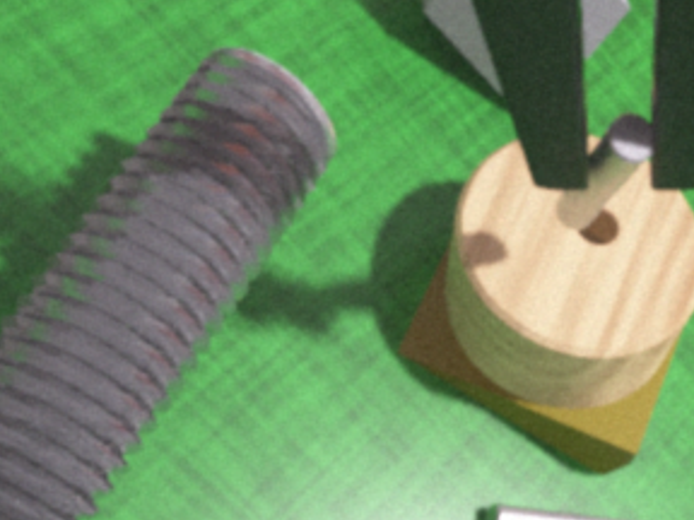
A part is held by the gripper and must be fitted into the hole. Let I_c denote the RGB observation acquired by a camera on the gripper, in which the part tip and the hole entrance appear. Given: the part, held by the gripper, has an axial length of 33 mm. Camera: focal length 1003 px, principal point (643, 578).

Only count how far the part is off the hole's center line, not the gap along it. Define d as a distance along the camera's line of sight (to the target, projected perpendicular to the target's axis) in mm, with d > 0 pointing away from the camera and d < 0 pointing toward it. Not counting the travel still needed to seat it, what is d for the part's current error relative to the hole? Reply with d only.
-9.2
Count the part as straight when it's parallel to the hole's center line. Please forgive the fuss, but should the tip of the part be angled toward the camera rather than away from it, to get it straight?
Yes
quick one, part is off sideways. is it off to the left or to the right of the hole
to the left
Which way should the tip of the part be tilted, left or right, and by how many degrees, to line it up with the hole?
Right, 7 degrees
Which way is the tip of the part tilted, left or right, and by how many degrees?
Left, 7 degrees
